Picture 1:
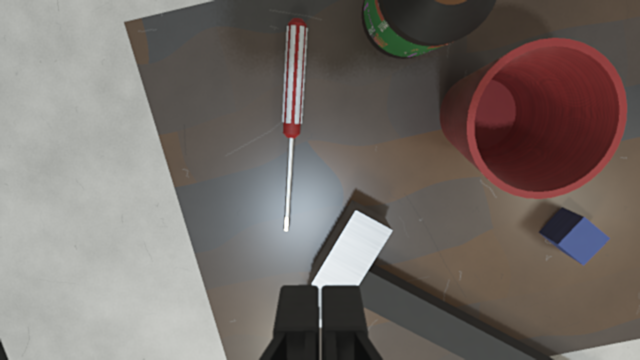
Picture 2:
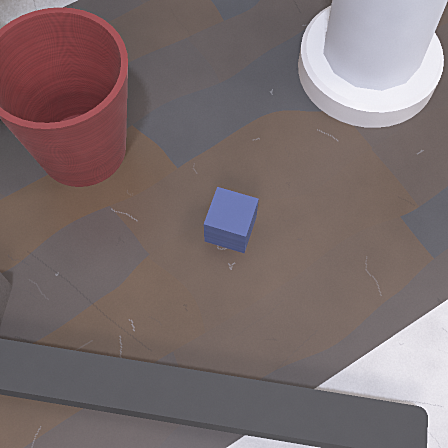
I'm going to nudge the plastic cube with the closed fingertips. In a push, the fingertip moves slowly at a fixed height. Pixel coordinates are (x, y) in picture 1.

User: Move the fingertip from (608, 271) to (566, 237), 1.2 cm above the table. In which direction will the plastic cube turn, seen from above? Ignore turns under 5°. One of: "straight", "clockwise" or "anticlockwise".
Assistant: clockwise
